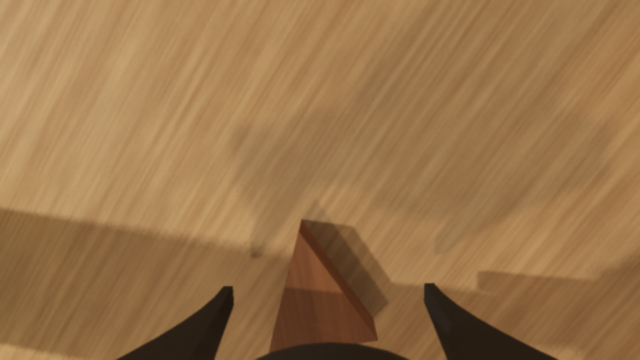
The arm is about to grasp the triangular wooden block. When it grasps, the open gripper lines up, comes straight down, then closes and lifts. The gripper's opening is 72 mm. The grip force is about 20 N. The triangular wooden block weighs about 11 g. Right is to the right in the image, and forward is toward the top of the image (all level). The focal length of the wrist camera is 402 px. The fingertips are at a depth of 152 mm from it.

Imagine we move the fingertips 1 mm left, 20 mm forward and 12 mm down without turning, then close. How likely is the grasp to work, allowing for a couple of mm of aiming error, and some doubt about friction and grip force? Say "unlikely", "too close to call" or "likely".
likely

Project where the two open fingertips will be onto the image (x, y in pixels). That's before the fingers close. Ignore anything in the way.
(235, 233) and (417, 229)
